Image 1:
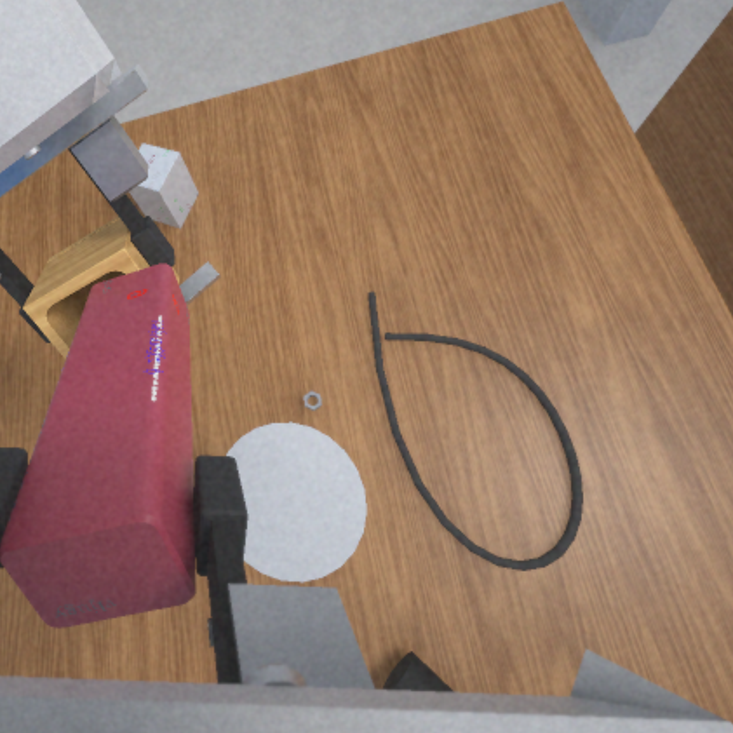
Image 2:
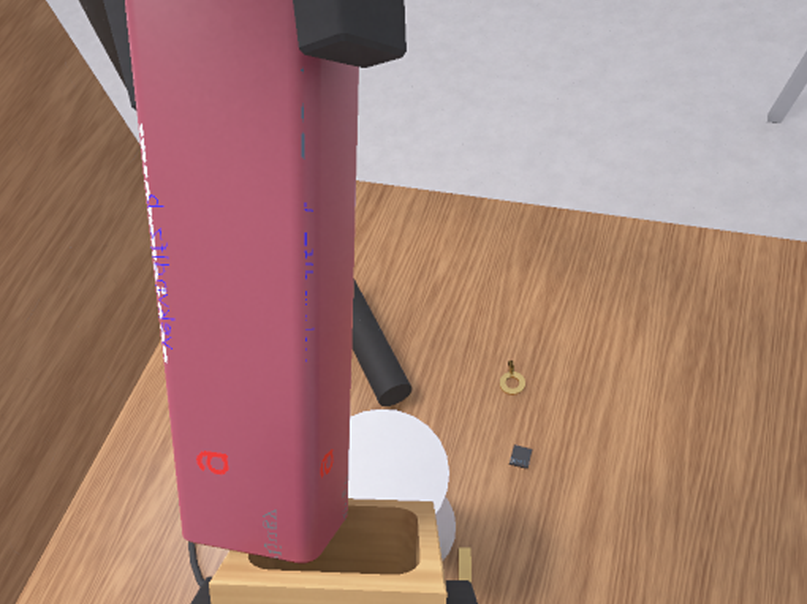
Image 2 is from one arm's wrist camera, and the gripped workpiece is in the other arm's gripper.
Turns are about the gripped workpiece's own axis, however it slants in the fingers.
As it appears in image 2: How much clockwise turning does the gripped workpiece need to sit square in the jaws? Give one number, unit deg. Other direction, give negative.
+22

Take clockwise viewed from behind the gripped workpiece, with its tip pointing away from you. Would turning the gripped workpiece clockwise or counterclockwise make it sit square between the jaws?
Clockwise

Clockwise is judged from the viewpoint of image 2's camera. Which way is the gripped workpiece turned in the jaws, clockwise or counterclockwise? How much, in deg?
Counterclockwise, 22°

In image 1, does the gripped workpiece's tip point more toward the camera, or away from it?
Away
